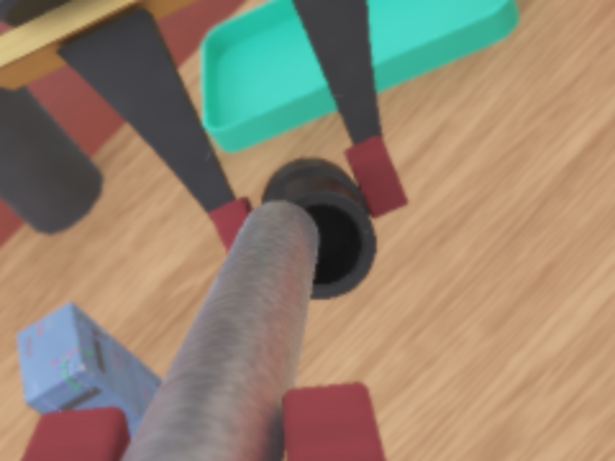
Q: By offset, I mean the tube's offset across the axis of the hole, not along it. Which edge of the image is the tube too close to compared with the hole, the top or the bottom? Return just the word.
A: top

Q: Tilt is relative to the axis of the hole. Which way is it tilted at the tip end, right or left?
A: right

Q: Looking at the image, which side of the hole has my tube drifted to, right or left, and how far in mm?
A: Left, 7.7 mm

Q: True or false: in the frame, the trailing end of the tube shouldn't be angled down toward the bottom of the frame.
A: True
